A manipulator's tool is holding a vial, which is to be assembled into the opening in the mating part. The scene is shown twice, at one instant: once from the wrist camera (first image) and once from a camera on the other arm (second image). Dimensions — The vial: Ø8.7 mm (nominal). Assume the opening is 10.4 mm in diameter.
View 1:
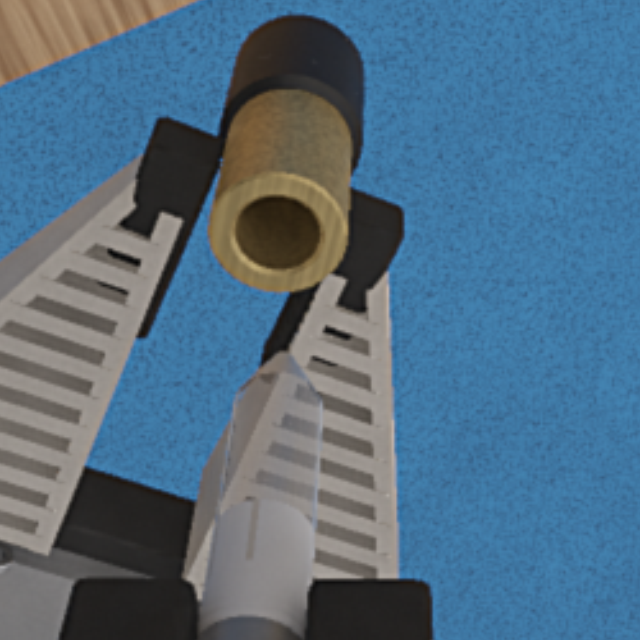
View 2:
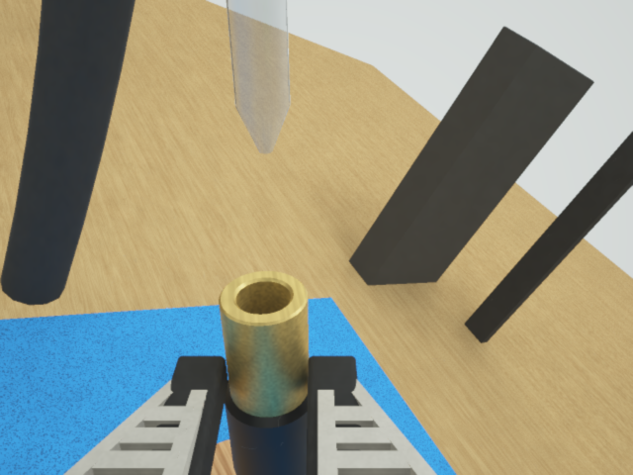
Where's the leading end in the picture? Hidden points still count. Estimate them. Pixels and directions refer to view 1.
(283, 360)
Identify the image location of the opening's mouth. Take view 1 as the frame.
(277, 235)
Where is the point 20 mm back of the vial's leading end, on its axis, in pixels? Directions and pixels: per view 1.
(268, 493)
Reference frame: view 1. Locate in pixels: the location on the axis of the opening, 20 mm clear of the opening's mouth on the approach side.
(264, 330)
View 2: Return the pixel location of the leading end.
(265, 151)
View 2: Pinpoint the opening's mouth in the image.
(263, 295)
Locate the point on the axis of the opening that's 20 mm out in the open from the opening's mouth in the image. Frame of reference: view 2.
(256, 200)
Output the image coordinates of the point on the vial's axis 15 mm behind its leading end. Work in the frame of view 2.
(260, 57)
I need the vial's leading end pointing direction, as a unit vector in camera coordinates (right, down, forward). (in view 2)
[0.01, 0.86, 0.51]
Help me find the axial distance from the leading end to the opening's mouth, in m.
0.0278
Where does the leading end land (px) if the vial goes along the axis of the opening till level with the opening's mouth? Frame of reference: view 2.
(273, 286)
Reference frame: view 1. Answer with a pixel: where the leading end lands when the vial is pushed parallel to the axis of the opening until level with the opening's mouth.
(299, 223)
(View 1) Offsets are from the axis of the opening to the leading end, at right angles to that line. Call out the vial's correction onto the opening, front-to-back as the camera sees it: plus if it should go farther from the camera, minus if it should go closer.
+2.1 mm
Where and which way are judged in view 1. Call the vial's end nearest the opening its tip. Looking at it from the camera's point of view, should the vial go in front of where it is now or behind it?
behind
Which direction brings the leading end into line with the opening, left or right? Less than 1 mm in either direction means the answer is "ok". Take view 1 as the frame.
Left
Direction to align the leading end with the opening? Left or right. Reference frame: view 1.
Left
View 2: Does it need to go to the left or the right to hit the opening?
left
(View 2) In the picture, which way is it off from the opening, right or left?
right
